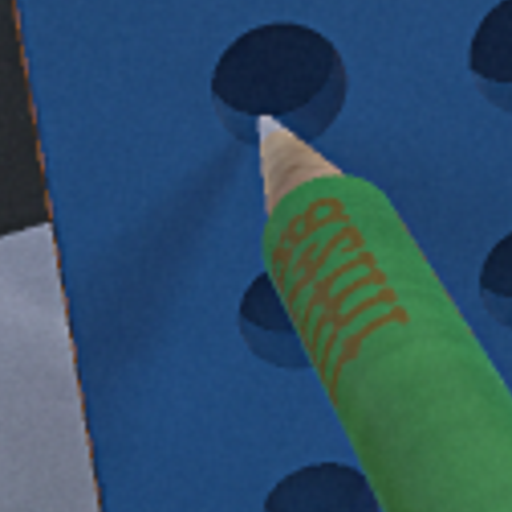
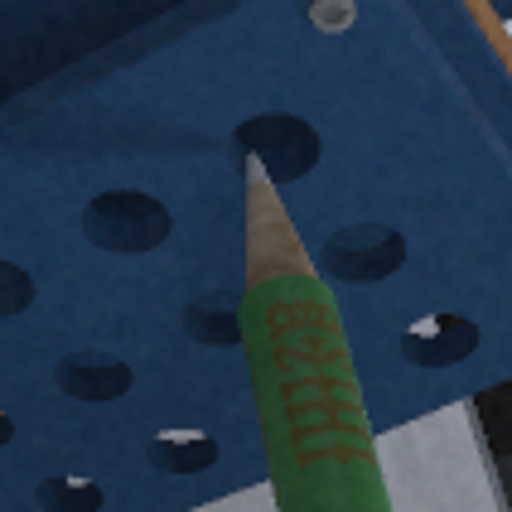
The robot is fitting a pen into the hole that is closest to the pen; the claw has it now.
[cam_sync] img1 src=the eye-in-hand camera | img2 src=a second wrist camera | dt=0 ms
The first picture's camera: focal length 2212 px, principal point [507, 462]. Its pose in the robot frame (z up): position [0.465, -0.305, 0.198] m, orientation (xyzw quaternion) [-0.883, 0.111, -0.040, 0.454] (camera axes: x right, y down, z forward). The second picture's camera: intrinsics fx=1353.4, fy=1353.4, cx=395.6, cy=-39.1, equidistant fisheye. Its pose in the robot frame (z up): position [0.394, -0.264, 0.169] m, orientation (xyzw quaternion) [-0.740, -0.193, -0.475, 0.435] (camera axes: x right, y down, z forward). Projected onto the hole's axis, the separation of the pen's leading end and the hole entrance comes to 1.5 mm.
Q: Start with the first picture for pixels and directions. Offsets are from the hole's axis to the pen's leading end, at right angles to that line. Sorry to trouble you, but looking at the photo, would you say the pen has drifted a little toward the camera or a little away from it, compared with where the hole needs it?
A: away
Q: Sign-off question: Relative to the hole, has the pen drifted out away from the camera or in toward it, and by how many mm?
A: Out away from the camera, 1.5 mm
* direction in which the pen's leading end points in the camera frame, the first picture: [-0.30, -0.49, 0.82]
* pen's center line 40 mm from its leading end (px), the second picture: [320, 452]
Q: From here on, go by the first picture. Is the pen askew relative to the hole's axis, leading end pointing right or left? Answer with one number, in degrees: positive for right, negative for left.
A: -5
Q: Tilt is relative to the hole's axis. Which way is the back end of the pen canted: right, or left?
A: It's canted right.
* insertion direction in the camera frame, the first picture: [-0.23, -0.56, 0.79]
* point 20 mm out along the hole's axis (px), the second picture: [285, 280]
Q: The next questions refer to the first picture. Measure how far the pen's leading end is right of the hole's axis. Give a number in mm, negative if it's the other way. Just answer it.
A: -1.9
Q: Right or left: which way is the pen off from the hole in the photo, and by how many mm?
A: Left, 1.9 mm
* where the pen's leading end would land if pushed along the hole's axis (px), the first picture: [261, 112]
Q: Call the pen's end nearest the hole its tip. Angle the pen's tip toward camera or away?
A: toward
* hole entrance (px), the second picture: [274, 149]
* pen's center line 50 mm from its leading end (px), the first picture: [440, 438]
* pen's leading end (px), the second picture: [253, 156]
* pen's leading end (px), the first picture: [264, 120]
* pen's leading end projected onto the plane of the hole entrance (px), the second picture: [252, 147]
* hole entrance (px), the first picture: [279, 87]
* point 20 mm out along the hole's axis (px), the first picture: [322, 213]
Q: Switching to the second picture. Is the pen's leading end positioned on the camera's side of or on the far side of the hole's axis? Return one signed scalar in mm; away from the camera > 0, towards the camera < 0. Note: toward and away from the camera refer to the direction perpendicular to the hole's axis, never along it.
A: -0.5
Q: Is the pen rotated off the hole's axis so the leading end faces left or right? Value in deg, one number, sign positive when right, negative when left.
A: -6
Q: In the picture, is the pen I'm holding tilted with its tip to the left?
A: Yes
